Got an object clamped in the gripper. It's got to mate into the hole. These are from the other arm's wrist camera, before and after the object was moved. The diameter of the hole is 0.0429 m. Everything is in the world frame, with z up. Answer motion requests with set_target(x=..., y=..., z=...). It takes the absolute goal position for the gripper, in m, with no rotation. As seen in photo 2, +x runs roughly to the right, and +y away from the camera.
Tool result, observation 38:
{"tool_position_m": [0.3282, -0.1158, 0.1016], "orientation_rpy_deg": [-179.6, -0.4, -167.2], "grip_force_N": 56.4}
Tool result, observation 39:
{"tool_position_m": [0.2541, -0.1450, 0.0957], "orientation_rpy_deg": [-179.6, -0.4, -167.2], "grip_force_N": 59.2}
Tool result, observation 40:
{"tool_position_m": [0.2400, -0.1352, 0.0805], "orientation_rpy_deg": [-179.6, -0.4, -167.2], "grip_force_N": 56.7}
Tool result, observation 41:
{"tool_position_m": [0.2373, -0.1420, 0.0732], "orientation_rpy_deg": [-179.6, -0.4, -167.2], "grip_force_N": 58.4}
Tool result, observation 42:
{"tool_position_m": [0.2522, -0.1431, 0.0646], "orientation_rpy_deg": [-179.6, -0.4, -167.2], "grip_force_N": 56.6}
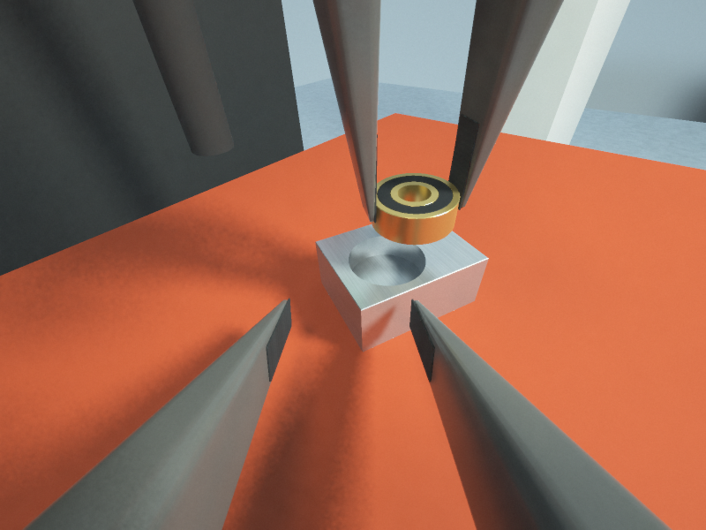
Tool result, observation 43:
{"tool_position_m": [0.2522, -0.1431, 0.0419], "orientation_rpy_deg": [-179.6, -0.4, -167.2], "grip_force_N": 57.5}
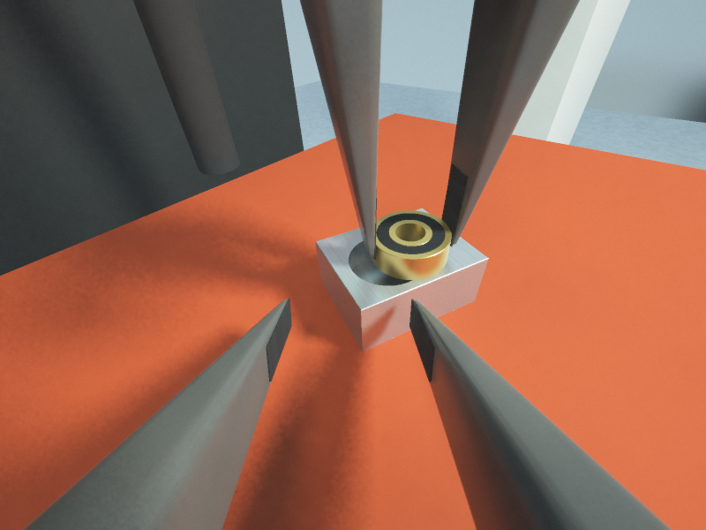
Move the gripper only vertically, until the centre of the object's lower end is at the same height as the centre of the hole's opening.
set_target(x=0.2522, y=-0.1431, z=0.0409)
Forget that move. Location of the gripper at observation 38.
[0.3282, -0.1158, 0.1016]
